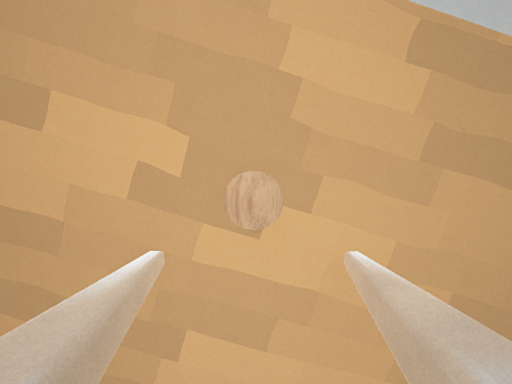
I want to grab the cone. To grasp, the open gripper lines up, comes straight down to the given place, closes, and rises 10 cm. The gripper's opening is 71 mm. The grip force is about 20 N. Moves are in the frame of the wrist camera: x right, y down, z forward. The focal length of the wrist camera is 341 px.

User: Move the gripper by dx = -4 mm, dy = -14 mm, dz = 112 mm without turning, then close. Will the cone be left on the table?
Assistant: Yes.
